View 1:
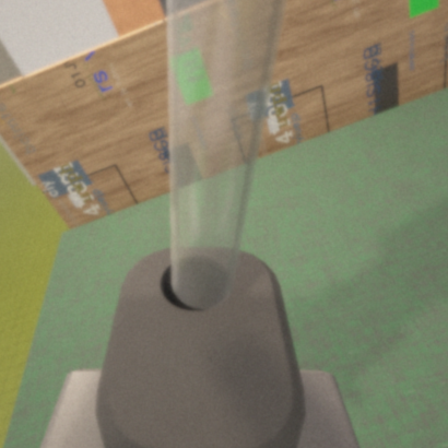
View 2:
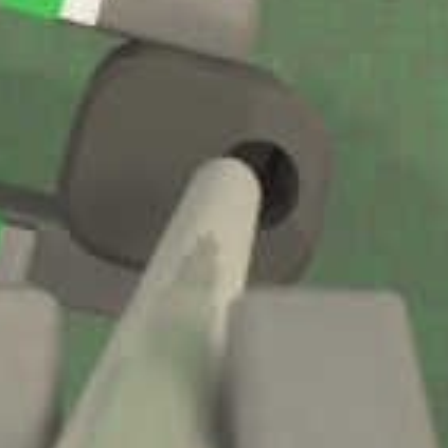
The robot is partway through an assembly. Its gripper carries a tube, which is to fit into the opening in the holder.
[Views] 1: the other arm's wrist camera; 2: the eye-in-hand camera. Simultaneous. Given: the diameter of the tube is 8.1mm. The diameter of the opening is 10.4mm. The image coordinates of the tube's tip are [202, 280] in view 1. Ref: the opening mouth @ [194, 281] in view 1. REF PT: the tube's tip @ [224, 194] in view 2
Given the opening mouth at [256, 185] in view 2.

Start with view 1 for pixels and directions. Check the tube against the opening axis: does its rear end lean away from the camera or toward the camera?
toward

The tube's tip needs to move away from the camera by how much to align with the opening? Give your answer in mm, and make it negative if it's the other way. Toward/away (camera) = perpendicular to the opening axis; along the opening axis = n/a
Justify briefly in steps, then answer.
View 1: tip at [202, 280], opening at [194, 281]
View 2: tip at [224, 194], opening at [256, 185]
Let g be the gap along the axis, d the offset away from view 1's camera, and s the offset to the right in view 1
s ≈ 1.1 mm
In view 1 it looks 0.1 mm out along the axis: 0.65 g + 0.76 d - 0.01 s = 0.1
In view 2 it looks -3.8 mm across the axis (right is positive): 0.76 d - 0.65 s = -3.8
Solving: g = 4.9 mm, d = -4.1 mm
So: 4.1

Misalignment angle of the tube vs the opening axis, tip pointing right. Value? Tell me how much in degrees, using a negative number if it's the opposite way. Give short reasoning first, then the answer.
Tip at [202, 280]
30 mm back along its center line: [220, 65]
If it were straight, that would be at [204, 48]
The difference has a component of 15.0 px right
At about 12.04 px/mm, that's 15.0 / 12.04 = 1.2 mm
Its rear end leans asin(1.2 / 30) = 2° that way, so its tip points left
So: -2
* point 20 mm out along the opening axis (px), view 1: [193, 168]
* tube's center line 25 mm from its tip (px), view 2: [204, 254]
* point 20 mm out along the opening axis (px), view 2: [276, 225]
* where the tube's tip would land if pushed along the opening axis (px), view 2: [222, 185]
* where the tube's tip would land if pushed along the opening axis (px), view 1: [202, 304]

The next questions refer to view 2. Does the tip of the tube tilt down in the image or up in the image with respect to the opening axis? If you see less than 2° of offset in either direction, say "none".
none

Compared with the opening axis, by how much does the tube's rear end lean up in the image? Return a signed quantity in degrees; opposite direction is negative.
0
